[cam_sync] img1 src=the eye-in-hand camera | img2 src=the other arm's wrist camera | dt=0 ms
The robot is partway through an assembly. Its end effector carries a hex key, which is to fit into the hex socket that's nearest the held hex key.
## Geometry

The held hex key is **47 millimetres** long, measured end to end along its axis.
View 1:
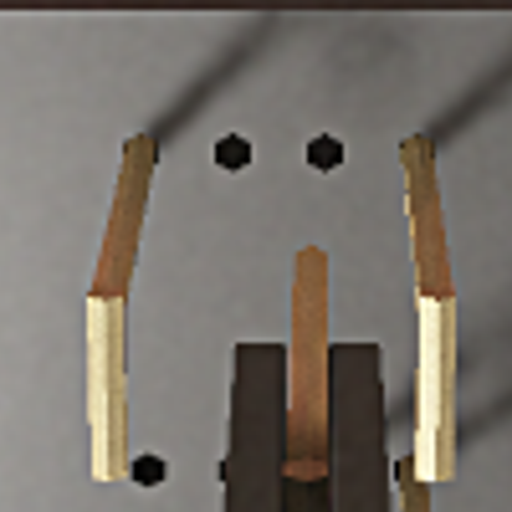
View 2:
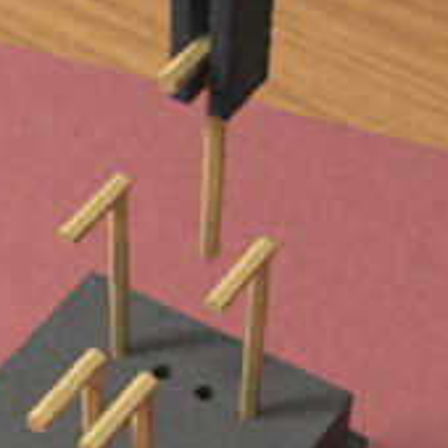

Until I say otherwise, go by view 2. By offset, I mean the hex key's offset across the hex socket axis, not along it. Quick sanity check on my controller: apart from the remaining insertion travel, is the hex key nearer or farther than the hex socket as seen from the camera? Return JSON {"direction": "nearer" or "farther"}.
{"direction": "farther"}
